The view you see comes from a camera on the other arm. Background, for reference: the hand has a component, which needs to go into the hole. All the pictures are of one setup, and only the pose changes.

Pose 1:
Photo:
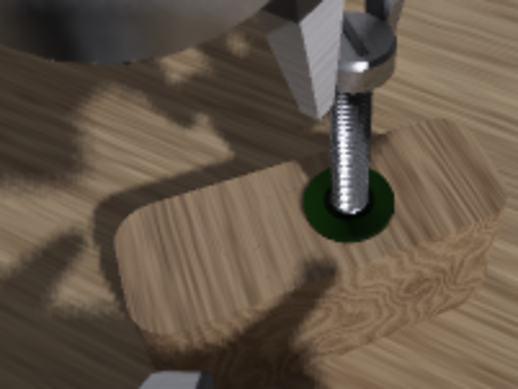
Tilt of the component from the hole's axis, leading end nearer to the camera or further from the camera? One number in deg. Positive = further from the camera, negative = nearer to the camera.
0

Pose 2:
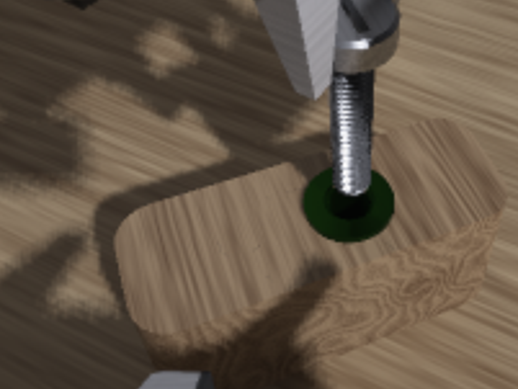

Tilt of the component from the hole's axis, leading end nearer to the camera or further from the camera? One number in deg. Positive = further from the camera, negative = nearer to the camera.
3

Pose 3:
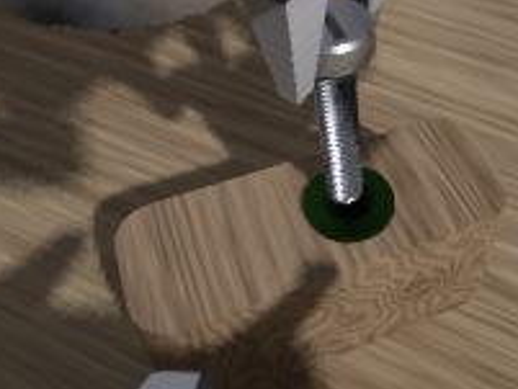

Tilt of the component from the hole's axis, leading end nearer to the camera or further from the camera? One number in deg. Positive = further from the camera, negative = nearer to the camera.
-1

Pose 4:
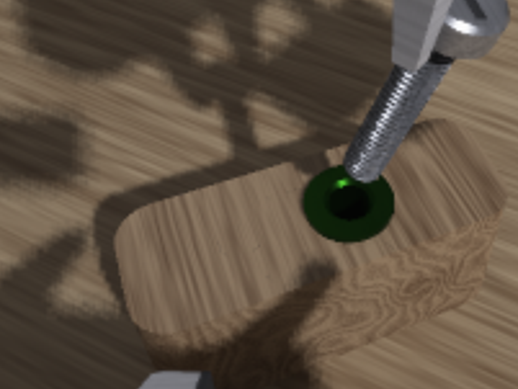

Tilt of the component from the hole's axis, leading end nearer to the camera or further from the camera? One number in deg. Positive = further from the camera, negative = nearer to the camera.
4

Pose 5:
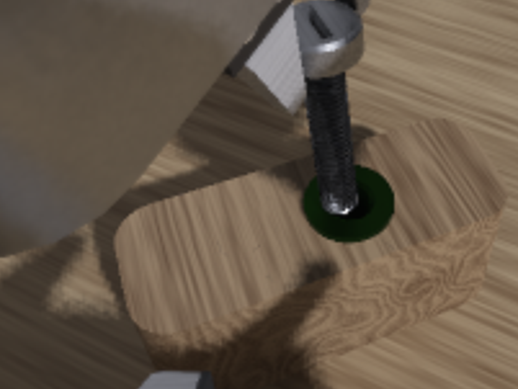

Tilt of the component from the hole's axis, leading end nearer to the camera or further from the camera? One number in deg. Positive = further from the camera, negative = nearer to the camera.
-4

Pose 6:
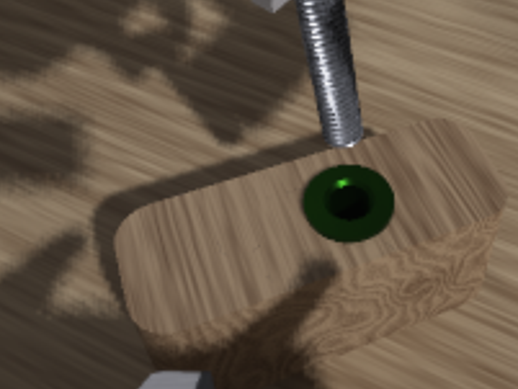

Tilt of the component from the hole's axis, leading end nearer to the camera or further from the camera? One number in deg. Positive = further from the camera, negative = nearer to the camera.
-2

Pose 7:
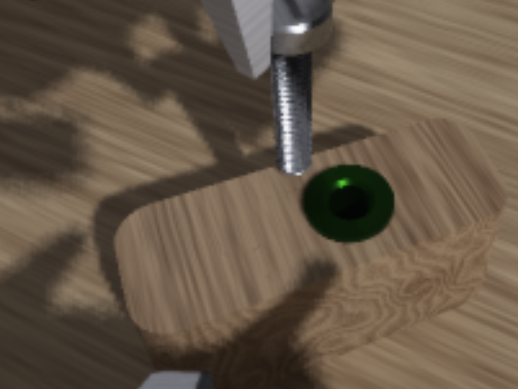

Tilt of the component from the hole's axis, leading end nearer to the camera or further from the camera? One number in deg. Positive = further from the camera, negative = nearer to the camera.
1

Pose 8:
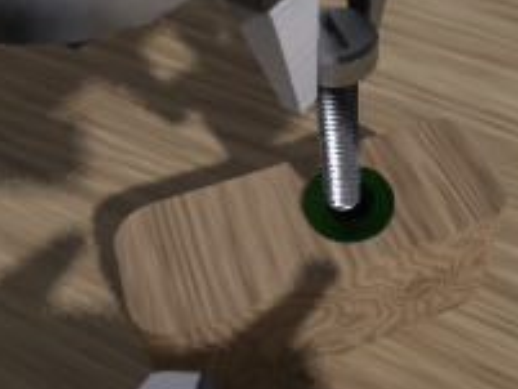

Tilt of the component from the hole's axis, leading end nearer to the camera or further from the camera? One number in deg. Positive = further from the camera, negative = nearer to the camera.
-1
